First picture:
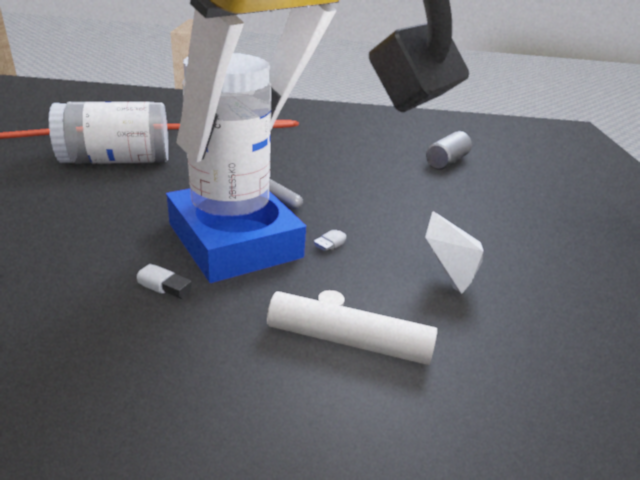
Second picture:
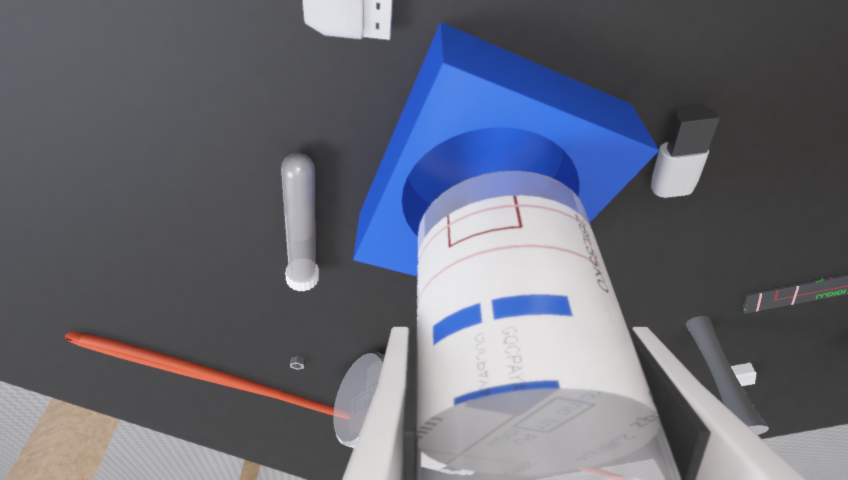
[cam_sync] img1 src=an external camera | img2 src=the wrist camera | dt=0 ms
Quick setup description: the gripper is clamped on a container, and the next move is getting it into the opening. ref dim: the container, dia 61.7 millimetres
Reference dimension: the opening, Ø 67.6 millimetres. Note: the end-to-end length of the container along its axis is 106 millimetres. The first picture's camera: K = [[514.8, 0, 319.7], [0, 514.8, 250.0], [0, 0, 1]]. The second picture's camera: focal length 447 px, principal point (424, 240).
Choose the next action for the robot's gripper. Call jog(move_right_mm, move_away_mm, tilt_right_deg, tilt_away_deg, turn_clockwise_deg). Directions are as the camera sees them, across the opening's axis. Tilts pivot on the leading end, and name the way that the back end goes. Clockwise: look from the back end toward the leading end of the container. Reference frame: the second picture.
jog(-2.4, -5.5, 0, 0, 0)
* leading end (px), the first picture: (230, 198)
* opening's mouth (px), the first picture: (237, 211)
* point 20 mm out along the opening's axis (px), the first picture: (237, 189)
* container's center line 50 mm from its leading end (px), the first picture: (228, 139)
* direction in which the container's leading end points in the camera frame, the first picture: [-0.07, 0.83, 0.55]
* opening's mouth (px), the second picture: (489, 203)
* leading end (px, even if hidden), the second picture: (500, 232)
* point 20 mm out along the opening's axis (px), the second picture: (494, 241)
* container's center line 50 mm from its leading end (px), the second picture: (519, 352)
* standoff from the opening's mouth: 11.1 mm
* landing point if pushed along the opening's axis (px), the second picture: (497, 212)
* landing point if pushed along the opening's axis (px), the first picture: (230, 210)
